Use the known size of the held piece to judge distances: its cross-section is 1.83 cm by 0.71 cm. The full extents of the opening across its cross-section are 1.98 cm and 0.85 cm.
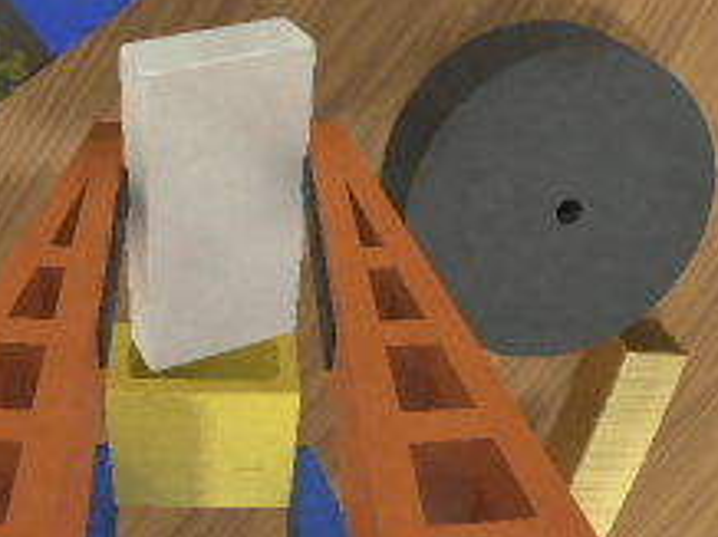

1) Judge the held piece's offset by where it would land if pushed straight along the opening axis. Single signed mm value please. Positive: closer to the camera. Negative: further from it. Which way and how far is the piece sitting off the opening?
9.3

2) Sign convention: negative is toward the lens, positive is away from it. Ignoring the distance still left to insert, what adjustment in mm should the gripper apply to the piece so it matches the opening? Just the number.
9.3

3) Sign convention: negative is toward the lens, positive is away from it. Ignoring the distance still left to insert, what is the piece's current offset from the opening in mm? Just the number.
-9.3

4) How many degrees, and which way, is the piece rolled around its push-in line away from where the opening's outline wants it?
25° counterclockwise.

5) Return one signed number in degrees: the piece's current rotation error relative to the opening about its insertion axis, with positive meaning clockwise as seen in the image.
-25

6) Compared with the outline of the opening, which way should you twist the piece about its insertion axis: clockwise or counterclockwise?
Twist it clockwise.

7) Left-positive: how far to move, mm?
1.4 mm

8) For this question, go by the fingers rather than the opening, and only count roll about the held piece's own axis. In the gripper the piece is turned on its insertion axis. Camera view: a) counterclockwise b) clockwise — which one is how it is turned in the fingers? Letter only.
a

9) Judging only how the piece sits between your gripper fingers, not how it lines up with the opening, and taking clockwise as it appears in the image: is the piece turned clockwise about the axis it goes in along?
No

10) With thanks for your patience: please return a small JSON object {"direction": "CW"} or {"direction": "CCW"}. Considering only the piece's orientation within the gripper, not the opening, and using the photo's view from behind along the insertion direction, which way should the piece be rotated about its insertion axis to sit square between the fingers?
{"direction": "CW"}
